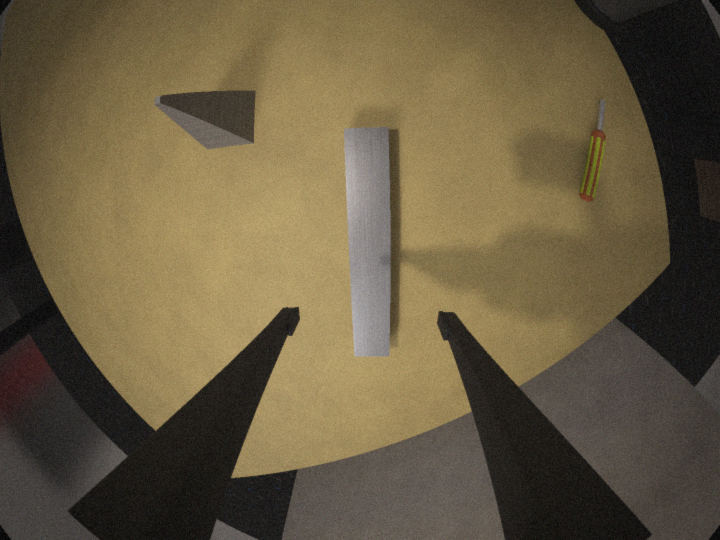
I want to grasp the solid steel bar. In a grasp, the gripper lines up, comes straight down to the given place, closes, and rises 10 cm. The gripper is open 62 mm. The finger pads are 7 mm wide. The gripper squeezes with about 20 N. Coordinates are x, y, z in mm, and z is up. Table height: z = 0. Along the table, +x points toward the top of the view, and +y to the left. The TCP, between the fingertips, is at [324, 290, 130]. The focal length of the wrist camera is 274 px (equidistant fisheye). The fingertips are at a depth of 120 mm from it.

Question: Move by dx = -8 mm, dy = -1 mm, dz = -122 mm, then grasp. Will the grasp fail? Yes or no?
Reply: No

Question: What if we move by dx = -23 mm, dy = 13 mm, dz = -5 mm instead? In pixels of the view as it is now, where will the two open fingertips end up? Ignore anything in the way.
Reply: [283, 345] and [404, 351]

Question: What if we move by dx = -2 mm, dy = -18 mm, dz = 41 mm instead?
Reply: [326, 381] and [509, 377]

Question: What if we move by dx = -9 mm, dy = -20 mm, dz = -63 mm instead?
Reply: [353, 280] and [445, 282]

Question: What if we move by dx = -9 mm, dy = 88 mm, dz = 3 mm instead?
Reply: [156, 319] and [248, 332]

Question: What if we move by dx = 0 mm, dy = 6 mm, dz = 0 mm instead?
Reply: [287, 312] and [424, 317]

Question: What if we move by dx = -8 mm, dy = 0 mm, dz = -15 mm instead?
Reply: [307, 312] and [429, 316]

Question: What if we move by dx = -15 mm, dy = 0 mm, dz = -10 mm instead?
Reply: [307, 328] and [429, 332]

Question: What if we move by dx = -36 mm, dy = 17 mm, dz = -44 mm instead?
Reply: [296, 327] and [390, 331]
